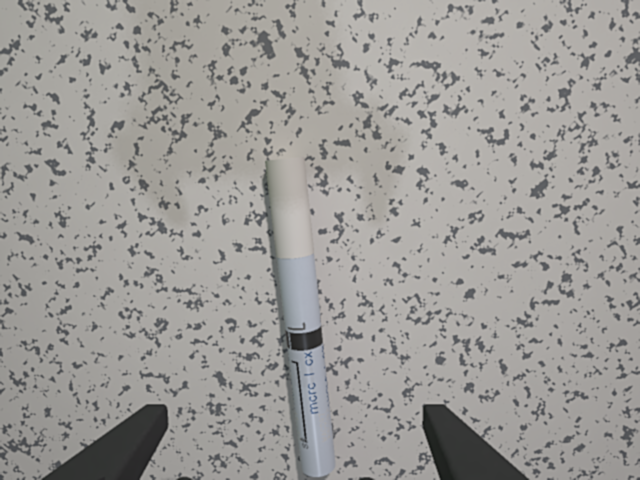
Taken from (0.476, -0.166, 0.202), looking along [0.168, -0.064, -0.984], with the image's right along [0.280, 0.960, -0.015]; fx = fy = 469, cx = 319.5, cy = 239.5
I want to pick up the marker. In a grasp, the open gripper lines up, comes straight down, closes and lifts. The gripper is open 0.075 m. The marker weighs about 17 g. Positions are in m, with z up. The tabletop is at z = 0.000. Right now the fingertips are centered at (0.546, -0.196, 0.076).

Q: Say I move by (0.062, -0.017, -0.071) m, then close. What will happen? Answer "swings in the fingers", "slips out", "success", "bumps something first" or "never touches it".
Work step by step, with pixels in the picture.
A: Open fingertips: (228, 458) and (389, 458)
Their height above the table: 0.005 m
Way in: clear.
The fingers overlap it by 0.011 m from their tips.
Width at the pads: 0.015 m
Once gripped, the pads press on it head-on.
Weight: about 17 g
Center of mass: (302, 320), 0.069 m horizontally from the middle of where it's gripped
The pads can hold that.
Answer: success
